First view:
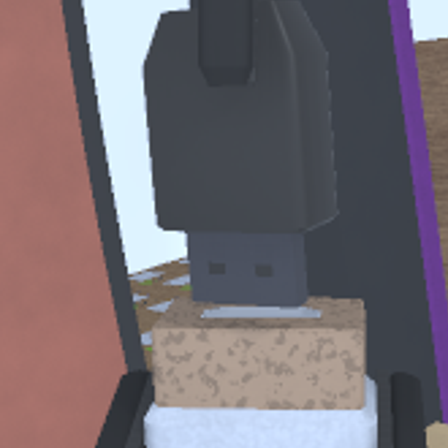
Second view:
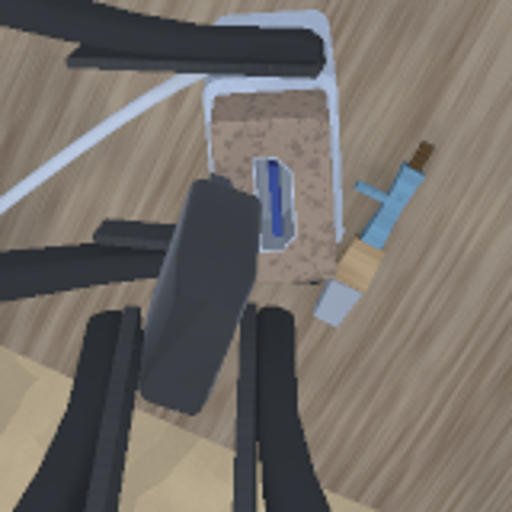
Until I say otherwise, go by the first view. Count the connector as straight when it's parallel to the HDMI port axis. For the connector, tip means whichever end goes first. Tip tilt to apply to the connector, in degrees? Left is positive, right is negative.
+4°
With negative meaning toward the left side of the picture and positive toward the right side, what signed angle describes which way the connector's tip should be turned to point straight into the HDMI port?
-4°
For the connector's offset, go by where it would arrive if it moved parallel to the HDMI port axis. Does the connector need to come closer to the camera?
No.
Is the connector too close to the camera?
Yes.
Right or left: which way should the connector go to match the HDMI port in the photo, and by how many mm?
Right, 1.1 mm
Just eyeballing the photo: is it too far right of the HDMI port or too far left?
It's too far left.
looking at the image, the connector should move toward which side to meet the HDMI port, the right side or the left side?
the right side
